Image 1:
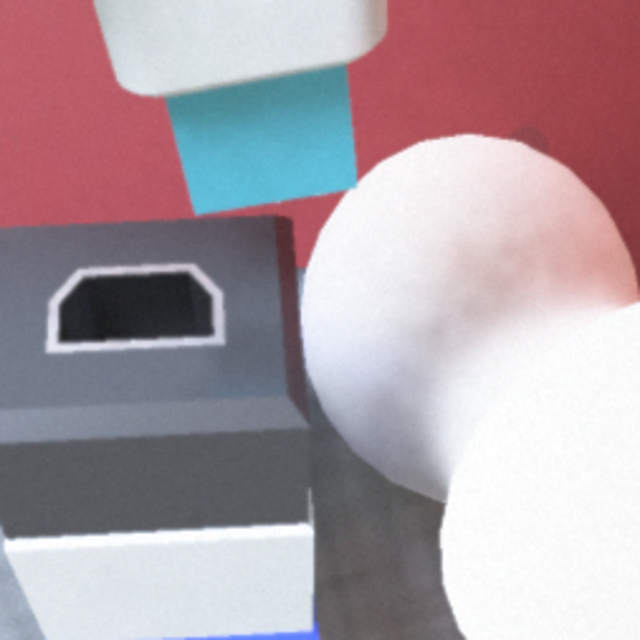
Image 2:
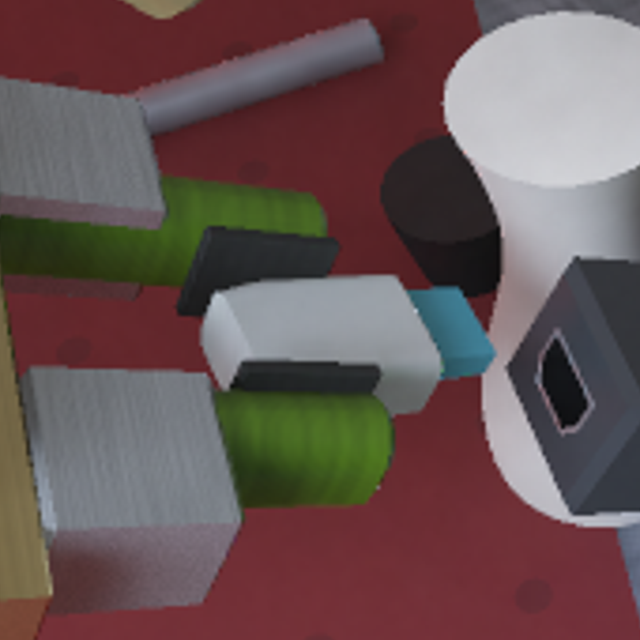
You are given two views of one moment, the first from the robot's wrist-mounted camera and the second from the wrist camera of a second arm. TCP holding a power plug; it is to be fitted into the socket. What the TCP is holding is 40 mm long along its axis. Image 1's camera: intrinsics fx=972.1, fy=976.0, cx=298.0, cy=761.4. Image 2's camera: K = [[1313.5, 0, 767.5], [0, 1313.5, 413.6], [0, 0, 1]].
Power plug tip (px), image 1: (274, 172)
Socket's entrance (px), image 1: (136, 306)
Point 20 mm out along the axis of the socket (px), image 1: (95, 92)
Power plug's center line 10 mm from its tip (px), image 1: (253, 52)
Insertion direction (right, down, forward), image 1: [0.00, 0.39, 0.92]
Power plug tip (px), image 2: (469, 336)
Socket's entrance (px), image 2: (562, 386)
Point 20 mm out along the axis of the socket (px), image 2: (449, 386)
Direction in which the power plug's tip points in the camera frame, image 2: [0.69, -0.13, 0.72]
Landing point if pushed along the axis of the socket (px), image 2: (524, 337)
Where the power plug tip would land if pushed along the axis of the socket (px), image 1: (277, 272)
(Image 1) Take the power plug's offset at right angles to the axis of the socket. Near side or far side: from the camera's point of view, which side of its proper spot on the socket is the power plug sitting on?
Far side
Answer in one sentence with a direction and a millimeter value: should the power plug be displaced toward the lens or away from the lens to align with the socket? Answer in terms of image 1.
It should be displaced 2.9 mm toward the lens.
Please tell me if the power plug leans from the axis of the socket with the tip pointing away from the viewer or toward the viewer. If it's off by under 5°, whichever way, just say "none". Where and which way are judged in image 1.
none
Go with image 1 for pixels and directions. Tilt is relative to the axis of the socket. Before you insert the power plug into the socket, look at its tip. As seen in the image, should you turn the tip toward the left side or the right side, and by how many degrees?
The left side, 8 degrees
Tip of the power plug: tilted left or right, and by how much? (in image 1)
Right by 8°
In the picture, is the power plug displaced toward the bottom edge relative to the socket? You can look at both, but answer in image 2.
No
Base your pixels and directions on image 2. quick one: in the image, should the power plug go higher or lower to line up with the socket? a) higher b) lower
b
